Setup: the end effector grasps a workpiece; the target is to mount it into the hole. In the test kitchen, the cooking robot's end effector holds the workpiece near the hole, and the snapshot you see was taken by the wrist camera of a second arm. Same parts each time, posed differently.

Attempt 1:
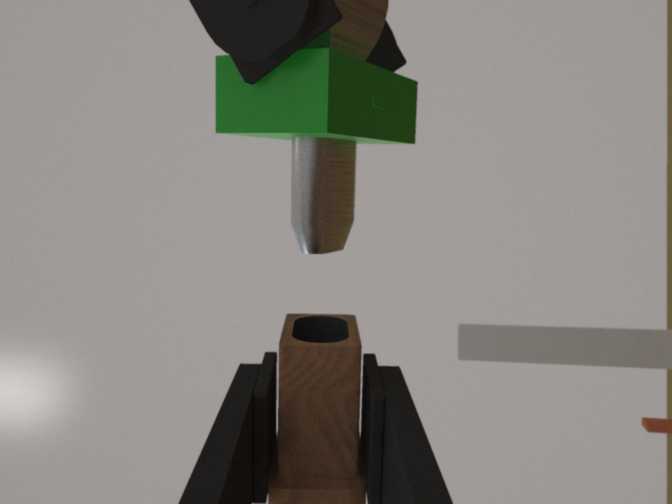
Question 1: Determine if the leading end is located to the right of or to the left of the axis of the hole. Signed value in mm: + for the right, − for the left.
0.1
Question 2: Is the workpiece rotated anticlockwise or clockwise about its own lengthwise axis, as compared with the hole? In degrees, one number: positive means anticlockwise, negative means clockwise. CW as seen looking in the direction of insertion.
-28
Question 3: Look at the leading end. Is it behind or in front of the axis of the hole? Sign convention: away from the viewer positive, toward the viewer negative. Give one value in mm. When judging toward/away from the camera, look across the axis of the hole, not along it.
13.5
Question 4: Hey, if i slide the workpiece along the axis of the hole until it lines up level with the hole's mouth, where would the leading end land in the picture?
(321, 312)

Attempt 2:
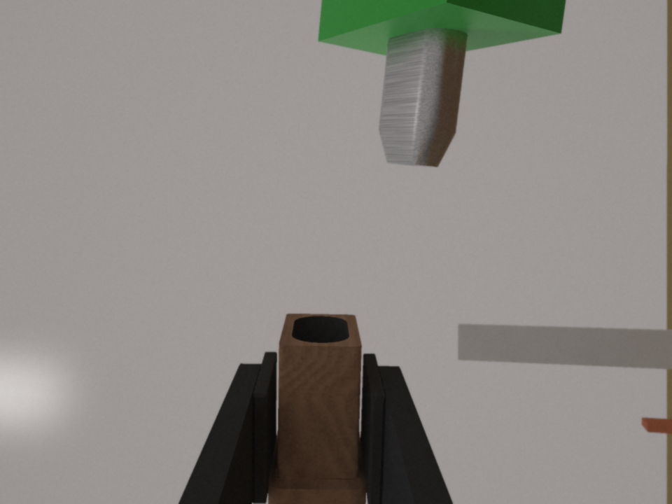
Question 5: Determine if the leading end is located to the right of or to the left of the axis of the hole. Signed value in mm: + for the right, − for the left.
15.5
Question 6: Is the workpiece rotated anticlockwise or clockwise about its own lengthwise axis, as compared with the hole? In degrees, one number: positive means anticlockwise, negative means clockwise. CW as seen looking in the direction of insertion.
27
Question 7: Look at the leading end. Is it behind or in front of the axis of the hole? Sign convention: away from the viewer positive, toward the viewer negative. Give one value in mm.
2.1
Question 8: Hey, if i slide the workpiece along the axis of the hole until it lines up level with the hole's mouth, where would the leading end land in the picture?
(405, 328)

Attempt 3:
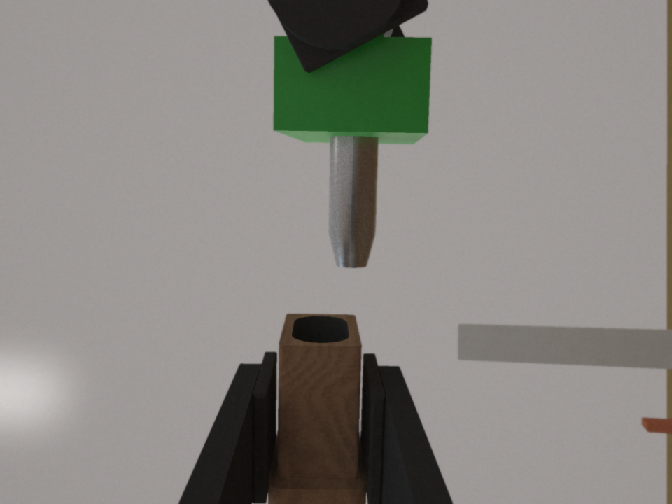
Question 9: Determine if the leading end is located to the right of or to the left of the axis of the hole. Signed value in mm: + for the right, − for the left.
5.4
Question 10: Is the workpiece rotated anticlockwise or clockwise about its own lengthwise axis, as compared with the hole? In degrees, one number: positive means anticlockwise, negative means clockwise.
-5
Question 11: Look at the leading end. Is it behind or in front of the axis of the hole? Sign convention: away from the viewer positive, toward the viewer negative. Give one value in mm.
-0.1
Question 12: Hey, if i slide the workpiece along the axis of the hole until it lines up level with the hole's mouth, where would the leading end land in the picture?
(350, 329)

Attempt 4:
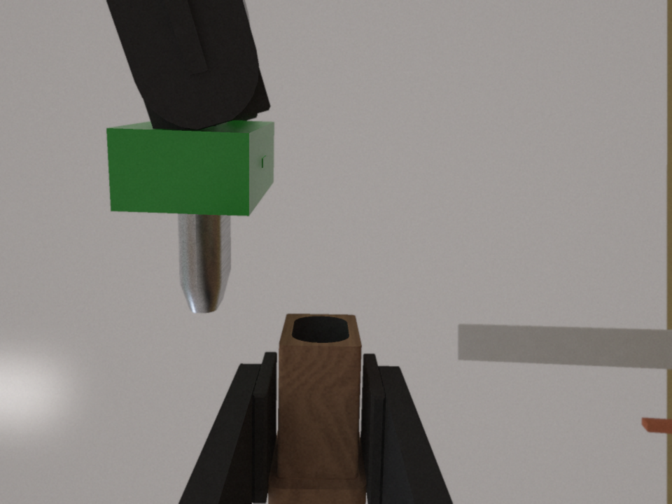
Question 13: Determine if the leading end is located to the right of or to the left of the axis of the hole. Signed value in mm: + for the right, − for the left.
-21.6
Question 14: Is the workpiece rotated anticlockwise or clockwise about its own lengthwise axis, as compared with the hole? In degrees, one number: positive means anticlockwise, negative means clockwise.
-1
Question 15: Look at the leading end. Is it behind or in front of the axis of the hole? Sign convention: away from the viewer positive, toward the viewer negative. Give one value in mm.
14.5
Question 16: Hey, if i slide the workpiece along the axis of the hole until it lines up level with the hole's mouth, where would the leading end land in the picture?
(206, 311)

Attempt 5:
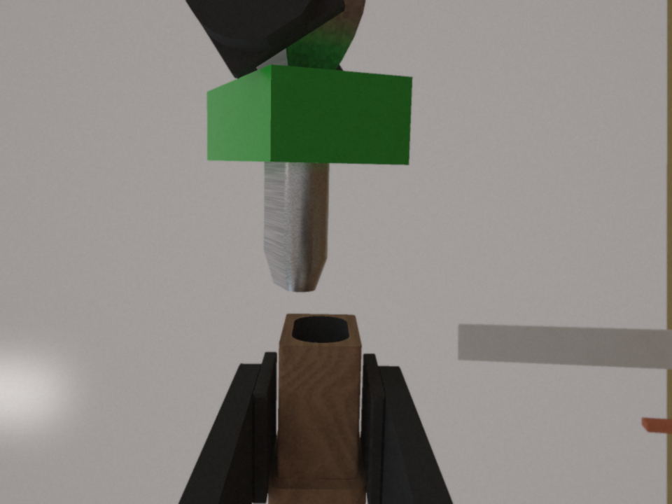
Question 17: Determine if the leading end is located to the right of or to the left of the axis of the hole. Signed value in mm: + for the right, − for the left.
-5.0
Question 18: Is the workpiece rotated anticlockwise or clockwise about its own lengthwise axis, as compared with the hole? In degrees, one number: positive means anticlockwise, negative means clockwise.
23
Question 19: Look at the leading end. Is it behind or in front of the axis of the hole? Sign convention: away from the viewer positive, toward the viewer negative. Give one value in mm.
-0.1
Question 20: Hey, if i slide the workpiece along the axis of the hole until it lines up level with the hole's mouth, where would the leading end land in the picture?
(293, 328)

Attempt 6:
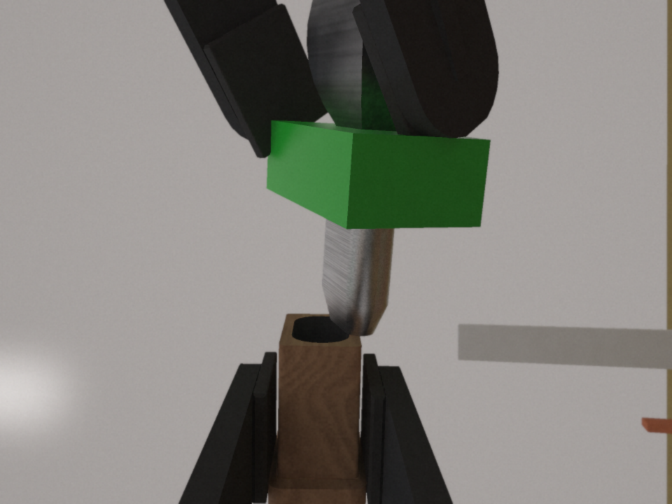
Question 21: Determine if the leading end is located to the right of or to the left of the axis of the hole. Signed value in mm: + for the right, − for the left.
5.6
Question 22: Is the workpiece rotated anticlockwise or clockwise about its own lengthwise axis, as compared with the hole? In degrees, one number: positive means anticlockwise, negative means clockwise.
21
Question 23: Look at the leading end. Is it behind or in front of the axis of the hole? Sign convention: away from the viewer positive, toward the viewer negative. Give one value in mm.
0.1
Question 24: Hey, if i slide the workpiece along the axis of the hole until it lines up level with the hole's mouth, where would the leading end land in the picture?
(351, 329)

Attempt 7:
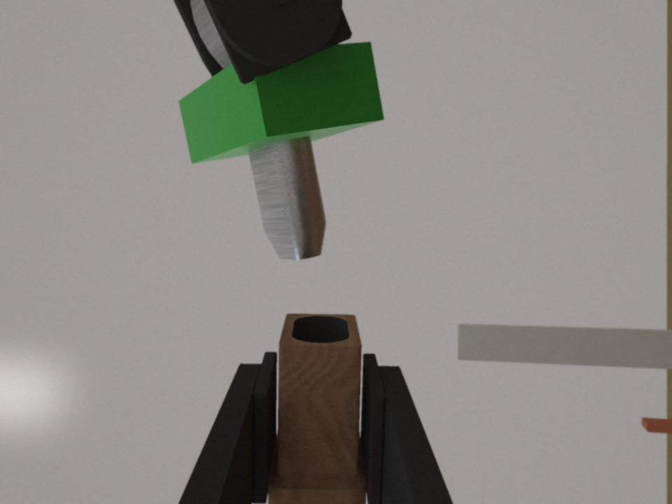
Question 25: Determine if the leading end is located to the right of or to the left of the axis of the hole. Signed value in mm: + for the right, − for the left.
-4.1
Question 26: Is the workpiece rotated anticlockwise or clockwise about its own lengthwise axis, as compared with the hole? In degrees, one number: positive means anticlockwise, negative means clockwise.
29
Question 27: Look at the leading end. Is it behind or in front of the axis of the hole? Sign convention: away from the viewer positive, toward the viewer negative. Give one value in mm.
10.1
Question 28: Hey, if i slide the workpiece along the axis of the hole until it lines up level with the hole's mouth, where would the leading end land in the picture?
(299, 315)

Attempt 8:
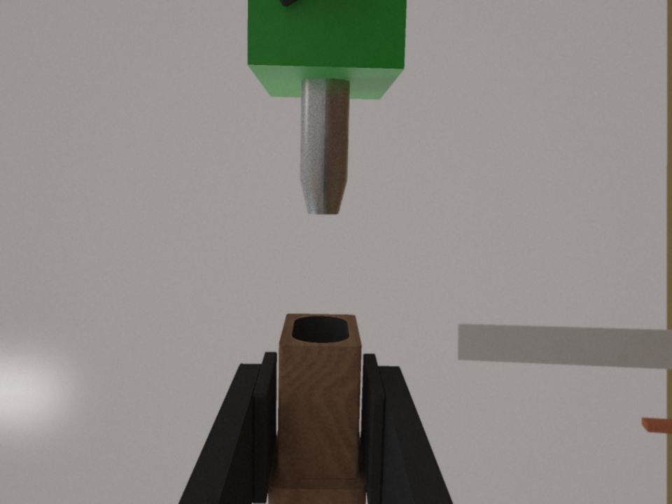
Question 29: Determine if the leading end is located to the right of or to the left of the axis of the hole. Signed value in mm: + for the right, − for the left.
0.0
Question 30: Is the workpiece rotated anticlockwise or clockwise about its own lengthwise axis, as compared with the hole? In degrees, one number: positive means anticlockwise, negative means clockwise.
0
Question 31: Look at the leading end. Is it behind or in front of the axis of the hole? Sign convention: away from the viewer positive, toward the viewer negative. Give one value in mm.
0.0
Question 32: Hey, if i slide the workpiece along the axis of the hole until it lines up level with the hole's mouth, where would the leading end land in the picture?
(320, 328)
